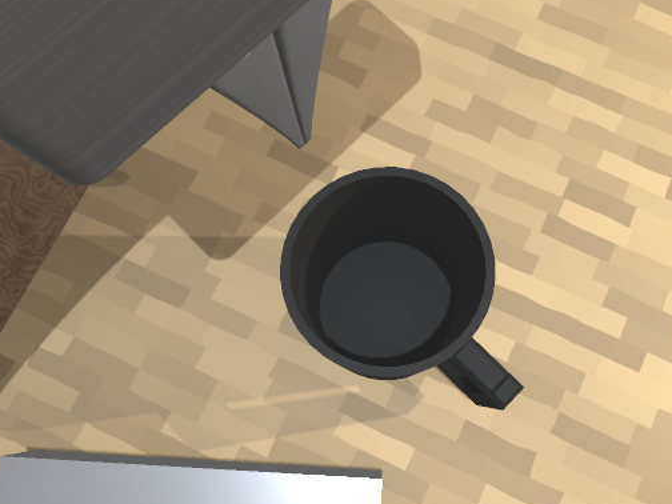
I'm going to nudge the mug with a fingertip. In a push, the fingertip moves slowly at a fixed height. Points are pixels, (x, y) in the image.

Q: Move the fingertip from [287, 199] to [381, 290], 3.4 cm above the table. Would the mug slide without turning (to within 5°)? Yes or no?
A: Yes
